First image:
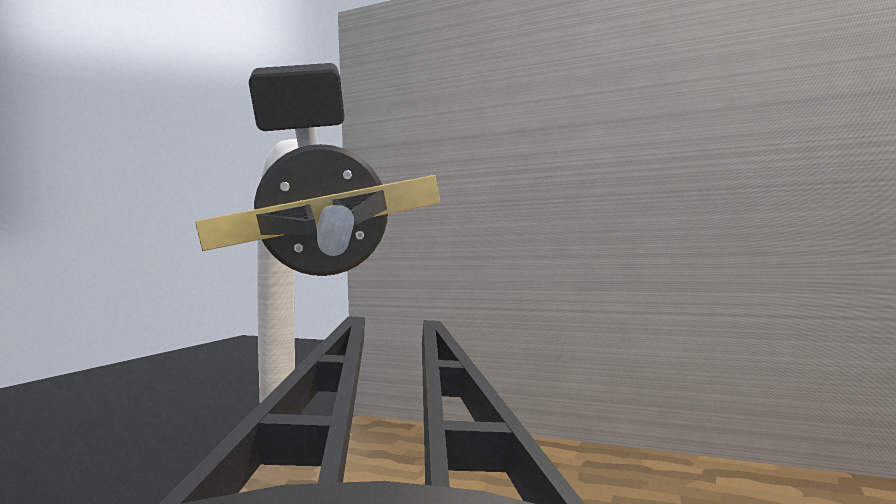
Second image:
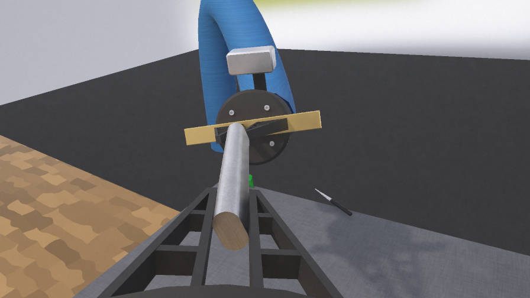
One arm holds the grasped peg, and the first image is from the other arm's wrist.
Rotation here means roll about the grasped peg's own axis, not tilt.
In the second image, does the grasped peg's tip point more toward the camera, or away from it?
away
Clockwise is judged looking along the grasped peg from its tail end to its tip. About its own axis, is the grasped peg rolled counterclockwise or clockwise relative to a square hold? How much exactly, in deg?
counterclockwise, 27°
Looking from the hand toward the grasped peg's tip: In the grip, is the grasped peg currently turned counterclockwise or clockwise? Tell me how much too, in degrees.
counterclockwise, 27°
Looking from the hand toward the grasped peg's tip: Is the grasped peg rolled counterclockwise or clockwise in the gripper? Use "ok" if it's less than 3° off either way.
counterclockwise
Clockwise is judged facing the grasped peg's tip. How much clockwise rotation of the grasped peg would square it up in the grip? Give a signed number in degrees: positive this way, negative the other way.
-27
